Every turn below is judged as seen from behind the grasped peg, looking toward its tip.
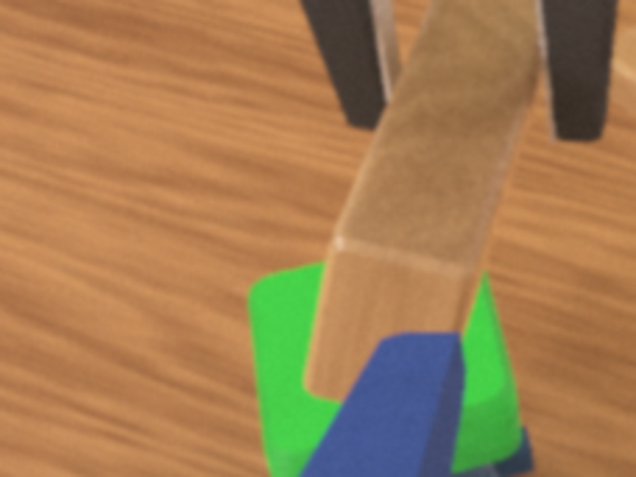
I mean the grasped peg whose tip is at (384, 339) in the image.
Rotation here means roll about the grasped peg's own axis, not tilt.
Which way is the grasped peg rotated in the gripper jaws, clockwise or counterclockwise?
Counterclockwise
